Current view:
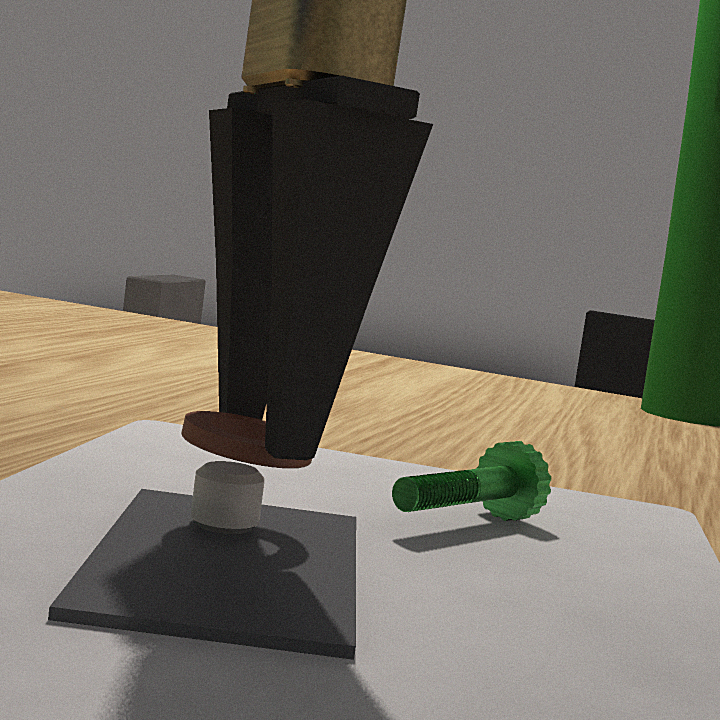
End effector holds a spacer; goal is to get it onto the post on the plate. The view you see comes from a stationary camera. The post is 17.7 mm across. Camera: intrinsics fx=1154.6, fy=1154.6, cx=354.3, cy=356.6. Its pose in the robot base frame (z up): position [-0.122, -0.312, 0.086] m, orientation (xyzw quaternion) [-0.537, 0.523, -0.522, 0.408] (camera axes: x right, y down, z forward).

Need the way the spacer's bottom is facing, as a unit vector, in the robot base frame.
[0.00, 0.11, -0.99]
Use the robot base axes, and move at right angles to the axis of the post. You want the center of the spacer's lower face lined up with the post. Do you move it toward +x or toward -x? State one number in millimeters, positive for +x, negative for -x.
-0.8
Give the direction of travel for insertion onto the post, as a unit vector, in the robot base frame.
[0.00, 0.00, -1.00]
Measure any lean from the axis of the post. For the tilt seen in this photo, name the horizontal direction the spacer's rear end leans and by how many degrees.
Right, 6°
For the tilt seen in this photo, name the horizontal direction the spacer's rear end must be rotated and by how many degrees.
Left, 6°
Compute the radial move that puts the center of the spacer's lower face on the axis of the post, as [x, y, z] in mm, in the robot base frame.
[-0.8, 3.2, 0.0]
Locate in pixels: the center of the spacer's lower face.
(246, 448)
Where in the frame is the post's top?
(231, 467)
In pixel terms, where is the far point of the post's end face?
(232, 461)
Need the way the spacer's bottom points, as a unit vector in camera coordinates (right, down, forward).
[-0.24, 0.96, 0.11]
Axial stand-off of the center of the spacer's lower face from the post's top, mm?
5.3 mm
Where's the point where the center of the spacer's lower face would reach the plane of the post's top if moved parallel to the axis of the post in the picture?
(243, 468)
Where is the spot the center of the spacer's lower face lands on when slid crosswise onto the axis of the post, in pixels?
(233, 447)
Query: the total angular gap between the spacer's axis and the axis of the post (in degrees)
6
